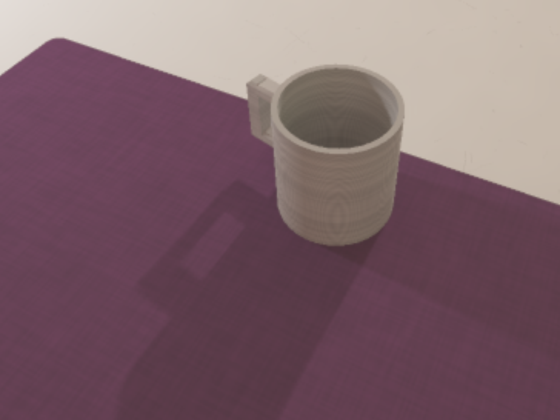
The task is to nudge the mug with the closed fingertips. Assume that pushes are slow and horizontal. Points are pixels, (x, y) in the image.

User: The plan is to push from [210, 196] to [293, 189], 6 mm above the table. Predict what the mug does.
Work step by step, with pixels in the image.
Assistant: In the image, it goes mostly right.
The center of mass is at [327, 156]. Projected to the push's height, it's at [327, 186].
The push's line passes through the center of mass.
Pushing right, through the center of mass, slides it with almost no turn.
Answer: It slides along with almost no turn.
